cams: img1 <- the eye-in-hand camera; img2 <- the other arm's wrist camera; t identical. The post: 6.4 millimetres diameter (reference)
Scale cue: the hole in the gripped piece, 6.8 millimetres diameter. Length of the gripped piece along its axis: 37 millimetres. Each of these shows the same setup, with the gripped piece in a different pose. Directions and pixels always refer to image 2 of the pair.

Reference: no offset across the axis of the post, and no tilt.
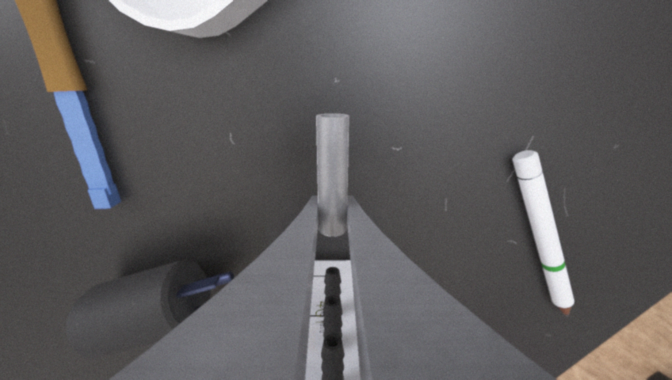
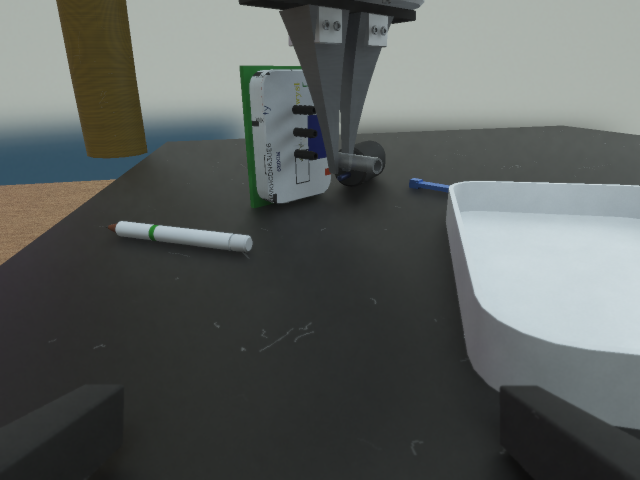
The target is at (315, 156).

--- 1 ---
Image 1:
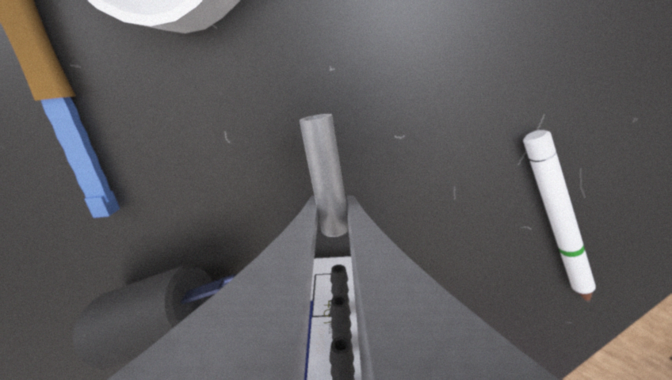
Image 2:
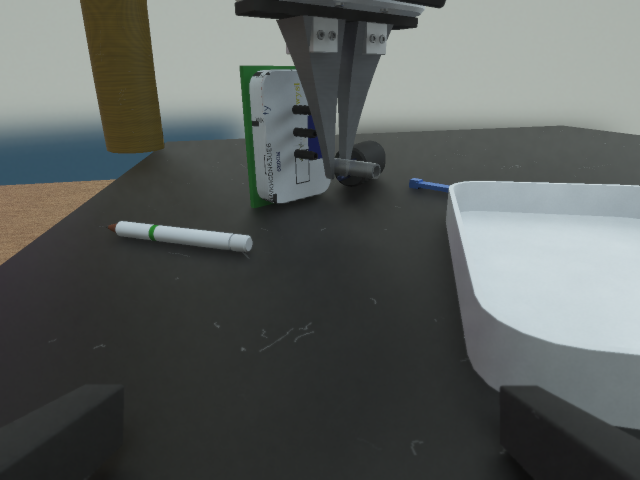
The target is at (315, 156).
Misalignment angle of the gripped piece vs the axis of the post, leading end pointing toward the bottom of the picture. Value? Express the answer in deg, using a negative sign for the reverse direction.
1
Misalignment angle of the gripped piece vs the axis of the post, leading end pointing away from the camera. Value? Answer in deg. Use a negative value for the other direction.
-5
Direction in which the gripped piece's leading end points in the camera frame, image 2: [-0.75, -0.22, 0.62]

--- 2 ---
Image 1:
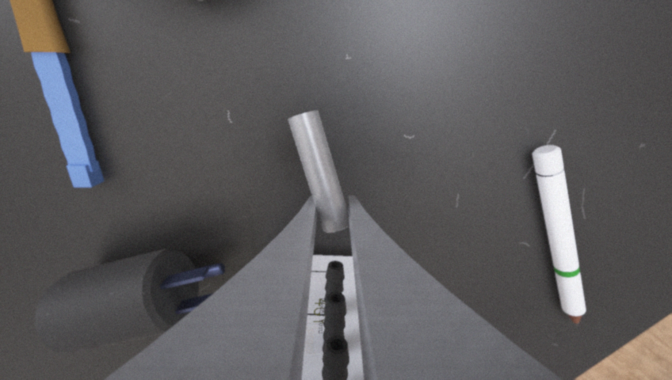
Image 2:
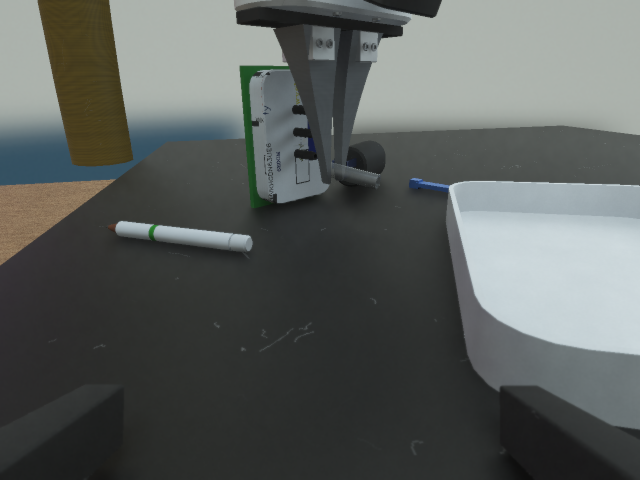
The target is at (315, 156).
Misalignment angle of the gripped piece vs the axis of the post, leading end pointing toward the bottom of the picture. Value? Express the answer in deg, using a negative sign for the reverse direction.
-4
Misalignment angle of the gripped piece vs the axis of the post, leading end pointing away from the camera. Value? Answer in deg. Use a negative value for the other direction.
-21
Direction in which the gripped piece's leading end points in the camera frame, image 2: [-0.88, -0.29, 0.37]
